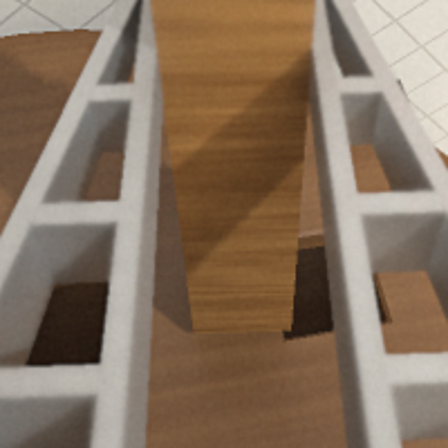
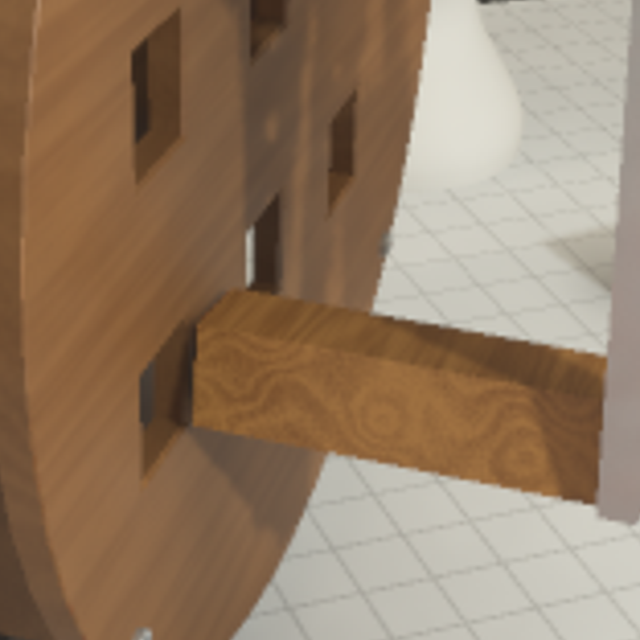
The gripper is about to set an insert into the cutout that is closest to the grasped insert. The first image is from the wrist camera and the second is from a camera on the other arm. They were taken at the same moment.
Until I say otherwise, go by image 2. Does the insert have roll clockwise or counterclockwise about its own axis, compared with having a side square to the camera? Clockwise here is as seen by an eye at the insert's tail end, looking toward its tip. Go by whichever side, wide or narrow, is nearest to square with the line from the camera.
counterclockwise

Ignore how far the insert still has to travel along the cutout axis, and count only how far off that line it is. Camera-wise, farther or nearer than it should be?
Farther

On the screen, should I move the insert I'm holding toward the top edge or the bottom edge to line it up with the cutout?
bottom

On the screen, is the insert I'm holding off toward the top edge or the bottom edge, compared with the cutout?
top

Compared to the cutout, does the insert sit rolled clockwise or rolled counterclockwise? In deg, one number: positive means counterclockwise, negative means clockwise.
-8
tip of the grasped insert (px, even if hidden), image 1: [241, 287]
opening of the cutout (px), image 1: [323, 278]
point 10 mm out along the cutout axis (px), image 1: [326, 255]
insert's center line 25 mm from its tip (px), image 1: [239, 224]
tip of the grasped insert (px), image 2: [210, 355]
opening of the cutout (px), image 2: [165, 401]
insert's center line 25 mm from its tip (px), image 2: [341, 380]
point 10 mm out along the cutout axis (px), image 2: [219, 412]
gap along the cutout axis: 1.9 mm
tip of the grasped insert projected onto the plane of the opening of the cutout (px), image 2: [200, 353]
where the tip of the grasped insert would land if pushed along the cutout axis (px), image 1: [241, 291]
